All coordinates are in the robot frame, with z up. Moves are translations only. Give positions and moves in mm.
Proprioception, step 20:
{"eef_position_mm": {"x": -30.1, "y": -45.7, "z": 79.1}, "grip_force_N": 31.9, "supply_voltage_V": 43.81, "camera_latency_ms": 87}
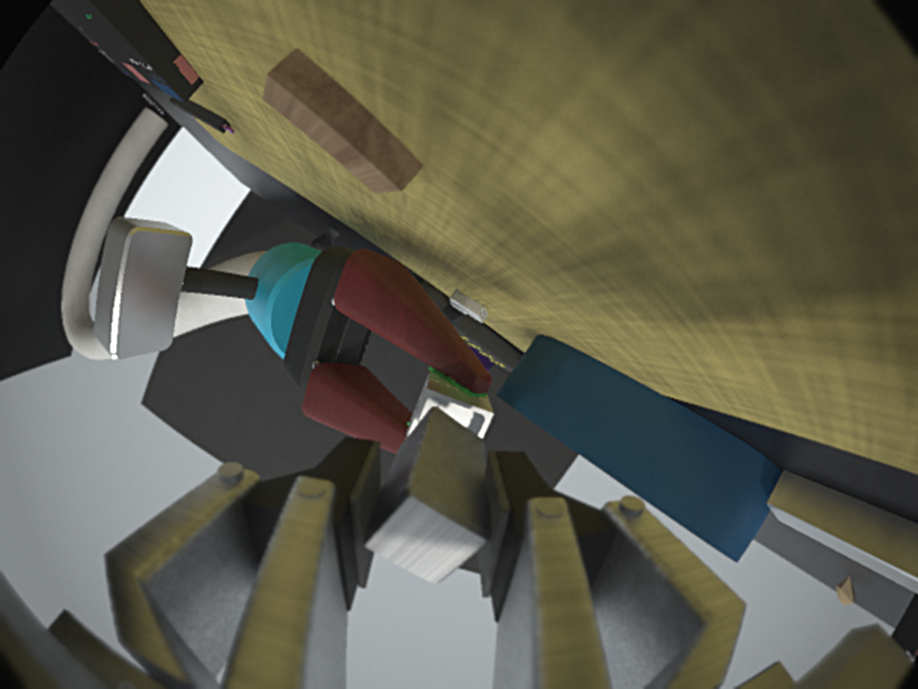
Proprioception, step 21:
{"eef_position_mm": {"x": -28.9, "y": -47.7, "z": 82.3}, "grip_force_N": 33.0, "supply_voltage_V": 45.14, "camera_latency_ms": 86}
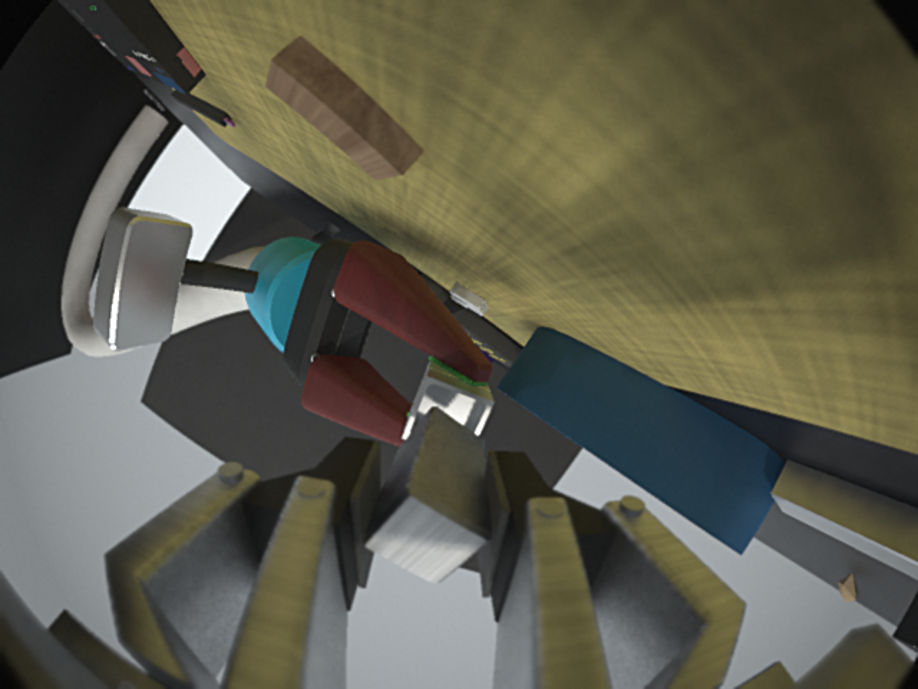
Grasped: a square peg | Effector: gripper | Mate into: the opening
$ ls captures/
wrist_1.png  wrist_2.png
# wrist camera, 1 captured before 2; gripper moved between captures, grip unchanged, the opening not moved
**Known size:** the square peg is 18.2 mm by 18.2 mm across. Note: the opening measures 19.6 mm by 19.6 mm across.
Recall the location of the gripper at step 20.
{"x": -30.1, "y": -45.7, "z": 79.1}
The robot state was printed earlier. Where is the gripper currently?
{"x": -28.9, "y": -47.7, "z": 82.3}
